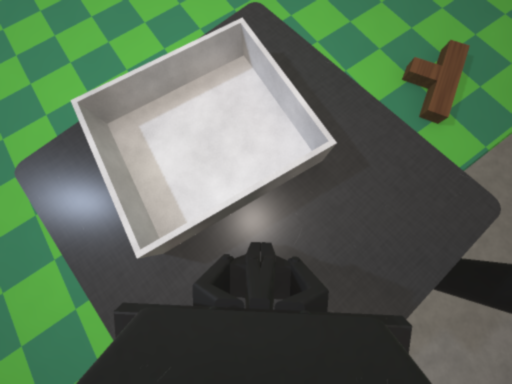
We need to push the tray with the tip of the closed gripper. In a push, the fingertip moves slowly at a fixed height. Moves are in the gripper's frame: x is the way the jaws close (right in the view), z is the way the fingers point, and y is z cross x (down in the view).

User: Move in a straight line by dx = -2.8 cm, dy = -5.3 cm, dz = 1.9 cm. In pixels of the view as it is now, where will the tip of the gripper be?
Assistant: [229, 181]

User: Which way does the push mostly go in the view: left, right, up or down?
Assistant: up

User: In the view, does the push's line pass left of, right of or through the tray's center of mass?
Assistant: Through it

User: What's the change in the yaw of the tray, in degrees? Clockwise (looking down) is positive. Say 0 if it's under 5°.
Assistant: 0

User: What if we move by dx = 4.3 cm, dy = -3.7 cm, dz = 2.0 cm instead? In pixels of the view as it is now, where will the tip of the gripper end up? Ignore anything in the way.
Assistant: [314, 203]
